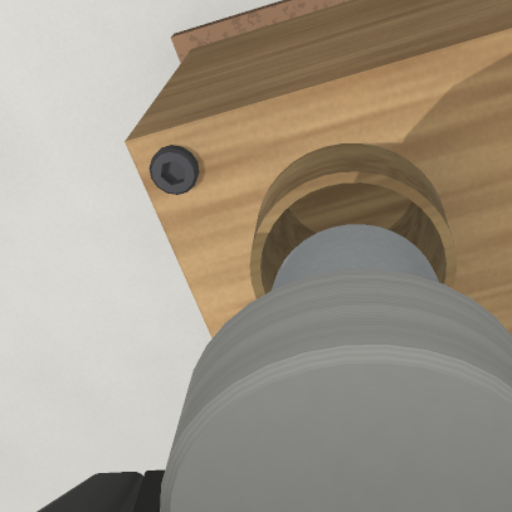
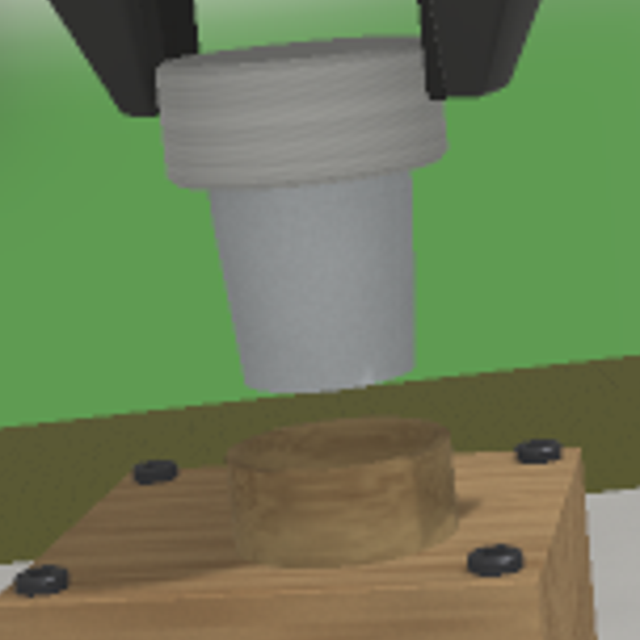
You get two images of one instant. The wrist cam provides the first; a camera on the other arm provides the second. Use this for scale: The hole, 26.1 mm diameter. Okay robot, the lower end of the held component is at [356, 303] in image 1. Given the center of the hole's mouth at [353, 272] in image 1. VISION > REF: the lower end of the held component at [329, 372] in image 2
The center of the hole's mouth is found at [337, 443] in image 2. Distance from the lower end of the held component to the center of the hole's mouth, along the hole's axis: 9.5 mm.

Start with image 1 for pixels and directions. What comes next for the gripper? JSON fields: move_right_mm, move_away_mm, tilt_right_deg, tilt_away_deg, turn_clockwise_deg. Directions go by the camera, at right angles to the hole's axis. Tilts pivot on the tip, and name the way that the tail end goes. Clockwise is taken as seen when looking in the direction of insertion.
{"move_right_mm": -0.1, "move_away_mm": 0.2, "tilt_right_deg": 0, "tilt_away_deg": 1, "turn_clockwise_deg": 0}
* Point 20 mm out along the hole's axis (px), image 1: [357, 345]
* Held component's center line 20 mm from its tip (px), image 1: [360, 388]
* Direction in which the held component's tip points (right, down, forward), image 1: [-0.04, -0.53, 0.85]
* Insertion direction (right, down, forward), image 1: [-0.04, -0.54, 0.84]
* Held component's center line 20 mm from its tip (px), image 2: [313, 219]
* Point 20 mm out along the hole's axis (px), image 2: [322, 292]
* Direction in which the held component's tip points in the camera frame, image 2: [0.09, 0.99, 0.14]
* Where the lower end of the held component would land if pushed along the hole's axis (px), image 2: [336, 444]
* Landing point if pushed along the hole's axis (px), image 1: [354, 271]
